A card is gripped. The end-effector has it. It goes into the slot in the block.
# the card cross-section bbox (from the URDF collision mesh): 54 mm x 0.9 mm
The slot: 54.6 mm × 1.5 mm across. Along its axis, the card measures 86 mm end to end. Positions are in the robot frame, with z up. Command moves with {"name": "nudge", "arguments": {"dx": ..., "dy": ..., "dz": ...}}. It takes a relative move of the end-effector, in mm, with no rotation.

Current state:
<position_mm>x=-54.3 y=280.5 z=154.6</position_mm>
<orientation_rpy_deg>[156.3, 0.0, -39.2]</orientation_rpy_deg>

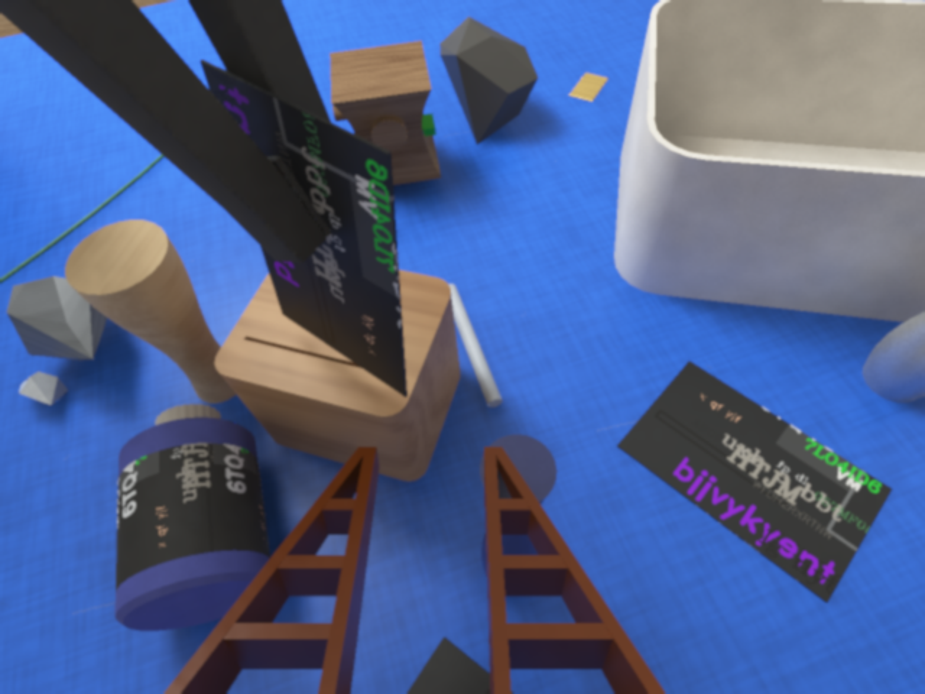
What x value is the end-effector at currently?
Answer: -54.3 mm
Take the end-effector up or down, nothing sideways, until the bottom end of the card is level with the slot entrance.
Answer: {"name": "nudge", "arguments": {"dx": 0.0, "dy": 0.0, "dz": -7.1}}
